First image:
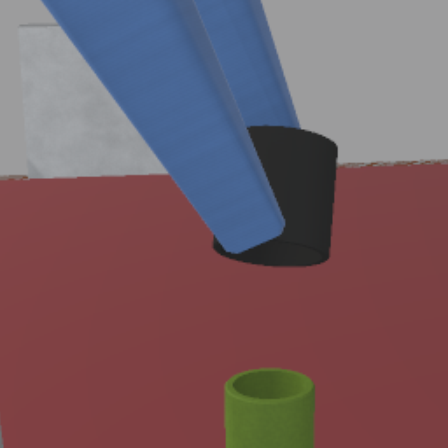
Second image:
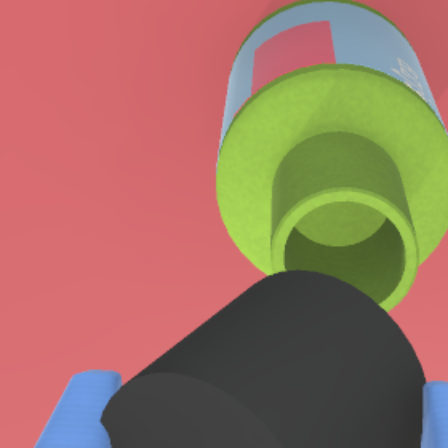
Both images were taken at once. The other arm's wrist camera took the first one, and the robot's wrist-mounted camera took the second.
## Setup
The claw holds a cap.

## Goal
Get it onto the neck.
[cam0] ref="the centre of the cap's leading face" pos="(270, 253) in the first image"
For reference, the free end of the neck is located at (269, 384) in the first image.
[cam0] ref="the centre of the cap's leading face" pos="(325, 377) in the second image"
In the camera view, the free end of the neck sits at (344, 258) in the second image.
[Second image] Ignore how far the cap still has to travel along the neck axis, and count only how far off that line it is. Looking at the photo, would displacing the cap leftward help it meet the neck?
No
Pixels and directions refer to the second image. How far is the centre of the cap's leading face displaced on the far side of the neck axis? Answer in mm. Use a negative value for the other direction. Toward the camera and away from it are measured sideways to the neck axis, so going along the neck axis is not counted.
0.1
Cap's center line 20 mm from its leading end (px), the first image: (279, 155)
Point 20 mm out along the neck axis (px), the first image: (269, 288)
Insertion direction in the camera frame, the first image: [0.00, 0.94, 0.33]
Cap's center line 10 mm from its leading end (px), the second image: (273, 427)
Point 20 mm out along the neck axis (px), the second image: (354, 342)
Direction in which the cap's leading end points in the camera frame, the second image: [0.55, -0.20, 0.81]
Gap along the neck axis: 26.1 mm
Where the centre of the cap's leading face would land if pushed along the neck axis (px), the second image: (317, 260)
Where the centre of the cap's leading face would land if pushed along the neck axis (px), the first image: (271, 378)
